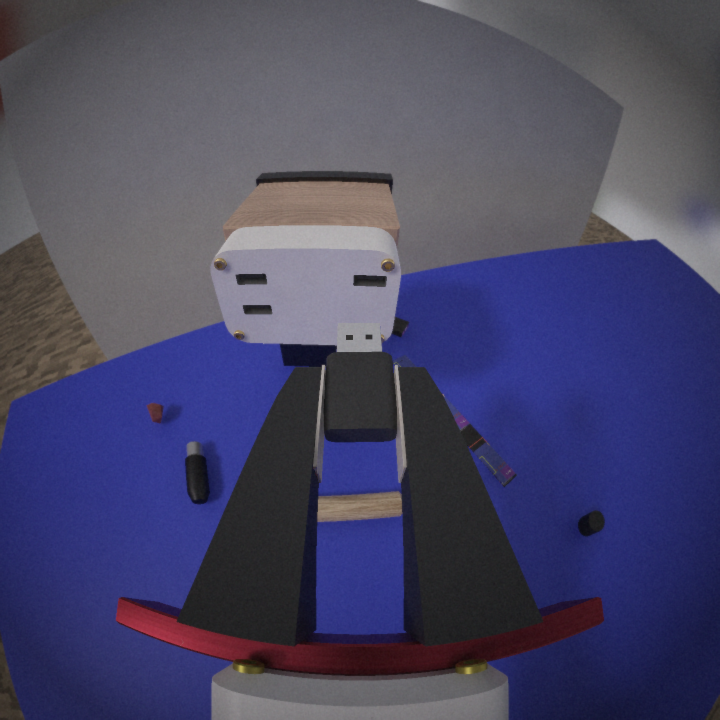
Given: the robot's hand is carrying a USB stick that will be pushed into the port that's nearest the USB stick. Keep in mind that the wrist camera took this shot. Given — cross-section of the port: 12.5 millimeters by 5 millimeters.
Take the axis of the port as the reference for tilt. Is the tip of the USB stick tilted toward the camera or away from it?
toward
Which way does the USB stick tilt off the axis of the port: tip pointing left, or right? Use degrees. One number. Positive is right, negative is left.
-1
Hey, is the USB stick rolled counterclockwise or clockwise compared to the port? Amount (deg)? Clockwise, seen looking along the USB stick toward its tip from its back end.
3 degrees counterclockwise
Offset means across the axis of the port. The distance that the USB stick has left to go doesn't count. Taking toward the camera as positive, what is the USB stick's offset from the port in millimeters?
5.4 mm
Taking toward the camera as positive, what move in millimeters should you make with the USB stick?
-5.4 mm
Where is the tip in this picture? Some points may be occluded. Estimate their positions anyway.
[358, 327]
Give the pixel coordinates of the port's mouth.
[370, 280]
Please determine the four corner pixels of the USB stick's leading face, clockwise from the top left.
[337, 322], [380, 322], [379, 332], [338, 333]
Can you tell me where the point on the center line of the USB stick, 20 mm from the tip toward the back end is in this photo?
[359, 385]
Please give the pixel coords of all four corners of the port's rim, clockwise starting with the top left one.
[353, 274], [387, 276], [386, 287], [353, 285]
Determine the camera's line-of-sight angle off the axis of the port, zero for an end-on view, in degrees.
34
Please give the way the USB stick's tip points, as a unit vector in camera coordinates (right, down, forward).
[-0.01, -0.79, 0.61]
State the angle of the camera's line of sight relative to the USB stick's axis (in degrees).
46
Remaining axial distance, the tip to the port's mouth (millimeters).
32.0 mm
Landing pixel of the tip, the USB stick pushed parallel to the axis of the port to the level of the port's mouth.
[359, 269]
